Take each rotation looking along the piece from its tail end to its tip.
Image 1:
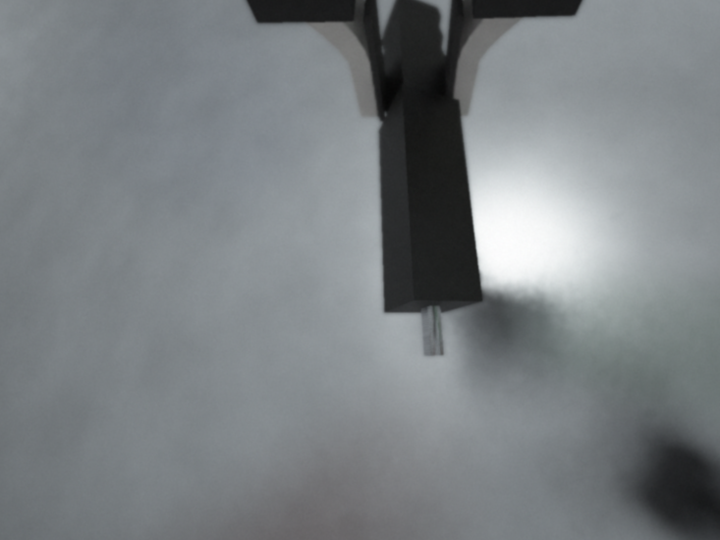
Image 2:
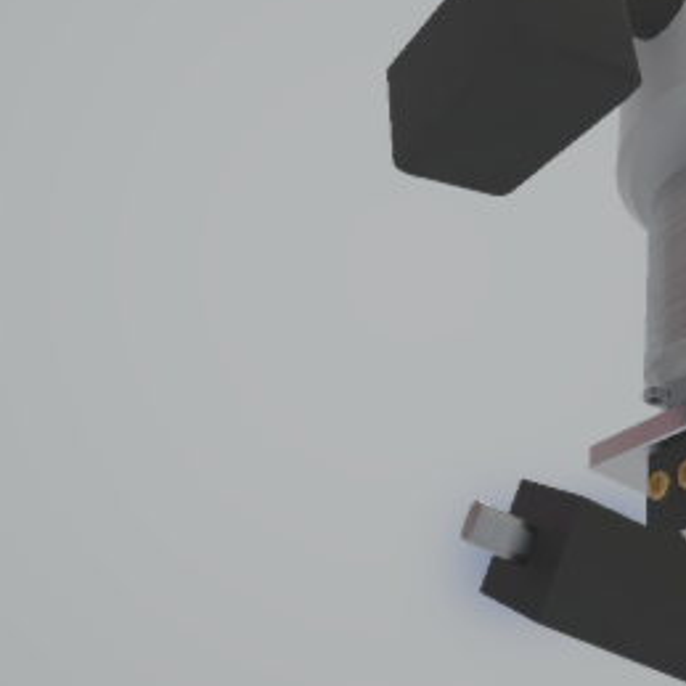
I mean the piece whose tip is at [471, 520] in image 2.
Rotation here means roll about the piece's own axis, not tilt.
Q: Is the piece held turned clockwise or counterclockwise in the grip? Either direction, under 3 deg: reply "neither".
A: Counterclockwise
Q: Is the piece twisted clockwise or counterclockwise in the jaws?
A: Counterclockwise
